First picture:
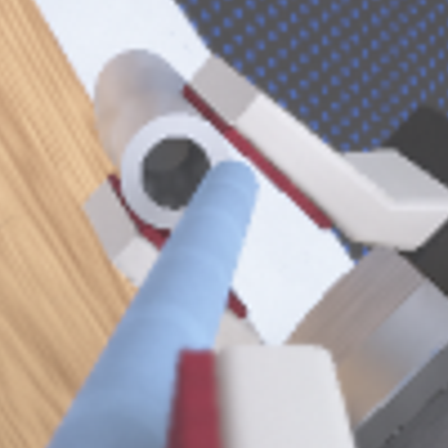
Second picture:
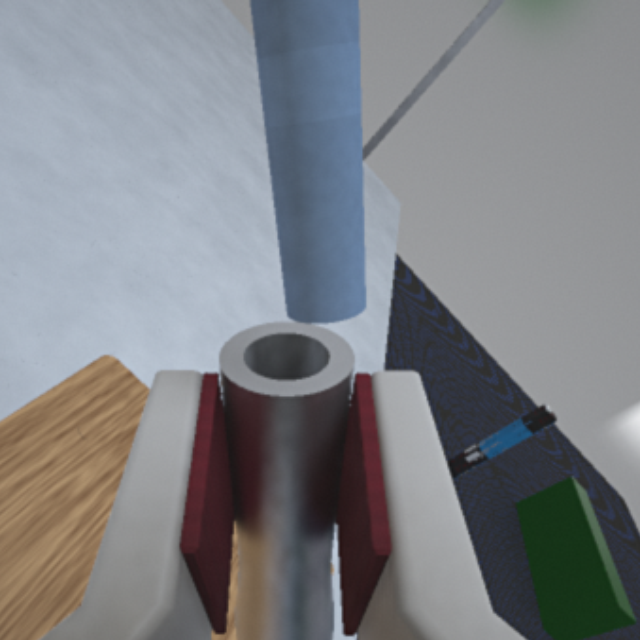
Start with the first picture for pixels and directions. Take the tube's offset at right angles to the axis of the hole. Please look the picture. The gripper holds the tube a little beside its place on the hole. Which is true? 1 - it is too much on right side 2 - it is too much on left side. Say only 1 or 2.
1
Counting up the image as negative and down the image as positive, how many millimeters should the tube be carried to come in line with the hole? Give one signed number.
-1 mm
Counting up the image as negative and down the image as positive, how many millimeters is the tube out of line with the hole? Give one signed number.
+1 mm
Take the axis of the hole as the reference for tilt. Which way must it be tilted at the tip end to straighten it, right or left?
left
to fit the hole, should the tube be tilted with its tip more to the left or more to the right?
left
